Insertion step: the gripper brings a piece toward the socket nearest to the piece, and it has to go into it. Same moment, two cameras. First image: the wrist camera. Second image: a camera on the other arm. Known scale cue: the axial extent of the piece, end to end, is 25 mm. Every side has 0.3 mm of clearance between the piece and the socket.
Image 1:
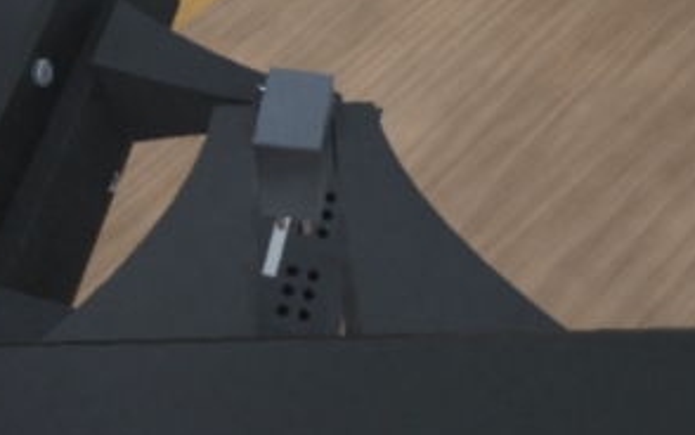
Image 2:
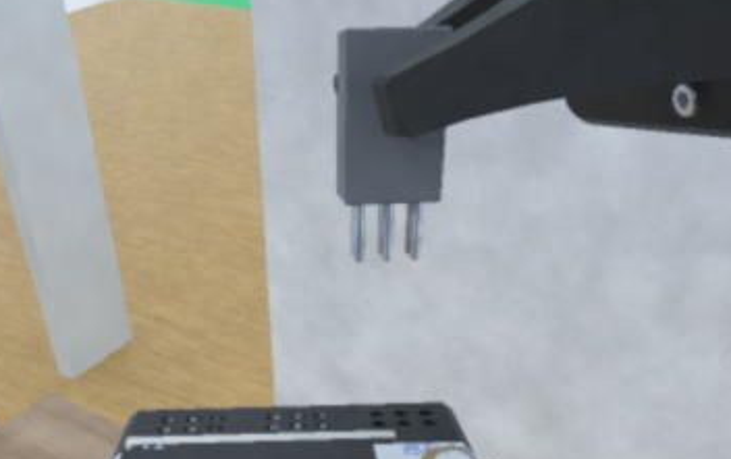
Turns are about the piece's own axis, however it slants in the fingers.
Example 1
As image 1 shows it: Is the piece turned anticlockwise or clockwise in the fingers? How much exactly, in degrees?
Clockwise, 11 degrees
